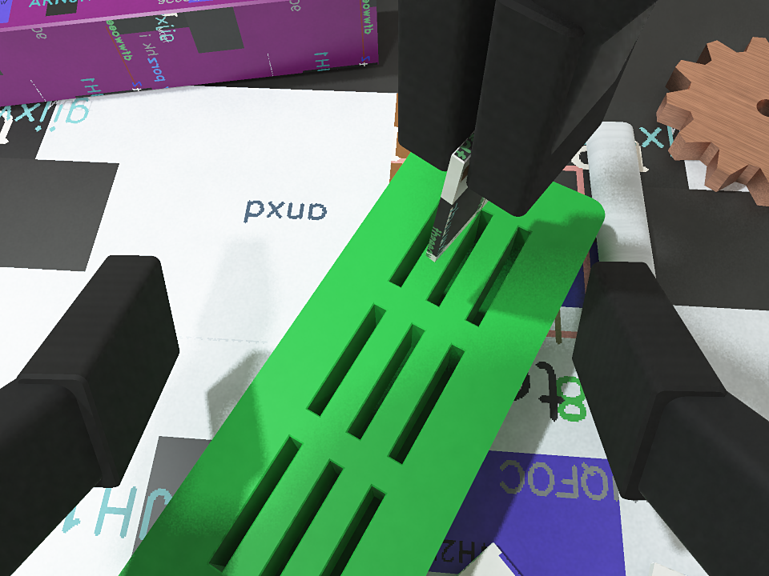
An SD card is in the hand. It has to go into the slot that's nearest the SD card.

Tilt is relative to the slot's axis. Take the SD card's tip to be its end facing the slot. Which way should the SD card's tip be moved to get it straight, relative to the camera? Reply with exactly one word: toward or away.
toward

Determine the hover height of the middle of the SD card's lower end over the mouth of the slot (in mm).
16

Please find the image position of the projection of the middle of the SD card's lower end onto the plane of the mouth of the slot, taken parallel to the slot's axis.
(461, 256)

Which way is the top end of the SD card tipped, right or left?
It's tipped right.

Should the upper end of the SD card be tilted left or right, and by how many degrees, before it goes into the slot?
Left, 5 degrees

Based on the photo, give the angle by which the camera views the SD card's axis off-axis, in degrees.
30

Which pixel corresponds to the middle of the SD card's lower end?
(469, 214)

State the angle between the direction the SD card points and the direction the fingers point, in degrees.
6

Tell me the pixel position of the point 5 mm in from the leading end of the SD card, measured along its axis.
(474, 200)

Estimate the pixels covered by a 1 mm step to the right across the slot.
4.9

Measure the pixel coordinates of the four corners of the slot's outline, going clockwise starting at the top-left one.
(481, 209), (493, 214), (439, 306), (426, 299)

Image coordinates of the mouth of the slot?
(461, 255)

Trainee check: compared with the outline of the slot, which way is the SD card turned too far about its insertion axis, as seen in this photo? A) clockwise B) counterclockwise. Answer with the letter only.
A

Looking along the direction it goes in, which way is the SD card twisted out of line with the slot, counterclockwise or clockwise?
It's twisted 9° clockwise out of line.

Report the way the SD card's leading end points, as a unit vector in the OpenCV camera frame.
[-0.04, 0.39, 0.92]

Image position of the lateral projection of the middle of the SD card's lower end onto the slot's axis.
(468, 213)
